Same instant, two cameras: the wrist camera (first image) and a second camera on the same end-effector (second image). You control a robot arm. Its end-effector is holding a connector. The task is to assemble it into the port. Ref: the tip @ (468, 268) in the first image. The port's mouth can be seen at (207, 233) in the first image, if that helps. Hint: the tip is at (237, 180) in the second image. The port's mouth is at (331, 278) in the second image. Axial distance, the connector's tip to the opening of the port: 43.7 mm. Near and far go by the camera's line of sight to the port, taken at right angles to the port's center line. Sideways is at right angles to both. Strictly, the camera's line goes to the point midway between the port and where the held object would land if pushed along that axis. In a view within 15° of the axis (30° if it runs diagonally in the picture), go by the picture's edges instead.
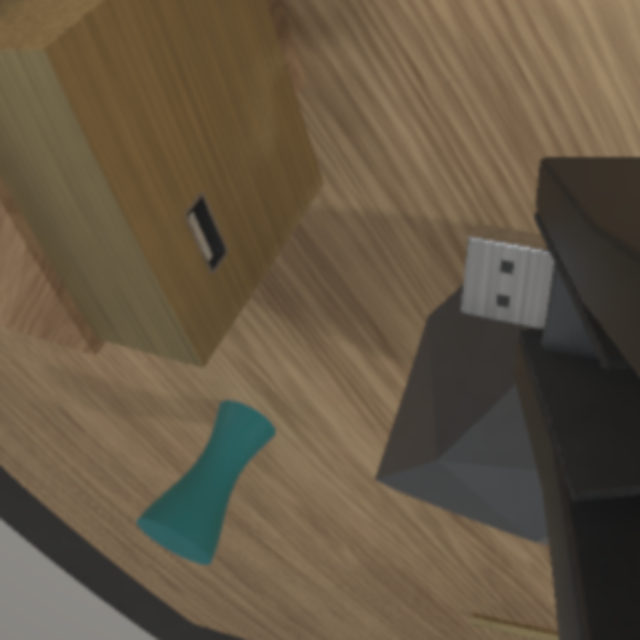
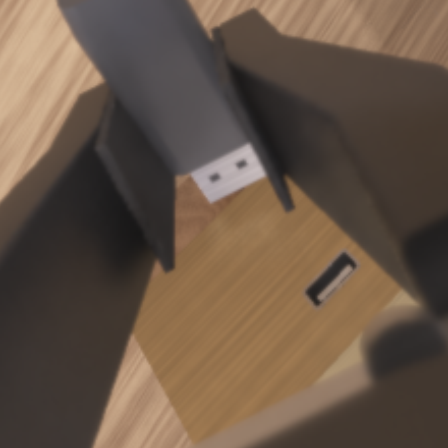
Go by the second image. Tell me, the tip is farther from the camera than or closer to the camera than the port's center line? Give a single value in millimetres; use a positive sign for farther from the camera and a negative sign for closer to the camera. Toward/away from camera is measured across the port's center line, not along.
0
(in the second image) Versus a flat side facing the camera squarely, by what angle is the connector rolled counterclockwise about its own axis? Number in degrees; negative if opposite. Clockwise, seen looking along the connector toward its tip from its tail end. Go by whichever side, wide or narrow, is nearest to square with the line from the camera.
-11
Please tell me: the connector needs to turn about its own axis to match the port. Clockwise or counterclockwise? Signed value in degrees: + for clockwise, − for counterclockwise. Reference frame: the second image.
-17
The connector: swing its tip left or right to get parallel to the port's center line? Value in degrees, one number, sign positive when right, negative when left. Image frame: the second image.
7
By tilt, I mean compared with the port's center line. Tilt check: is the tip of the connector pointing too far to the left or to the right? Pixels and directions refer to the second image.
left
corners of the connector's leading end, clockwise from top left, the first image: (476, 222), (469, 296), (460, 313), (467, 236)
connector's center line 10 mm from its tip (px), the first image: (540, 281)
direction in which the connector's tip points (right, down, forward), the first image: [-0.91, -0.14, 0.39]
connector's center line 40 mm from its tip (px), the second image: (140, 29)
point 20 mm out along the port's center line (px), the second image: (291, 237)
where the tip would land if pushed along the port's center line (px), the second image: (331, 278)
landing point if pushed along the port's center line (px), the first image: (207, 234)
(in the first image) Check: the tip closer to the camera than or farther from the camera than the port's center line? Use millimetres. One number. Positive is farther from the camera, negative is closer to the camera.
0
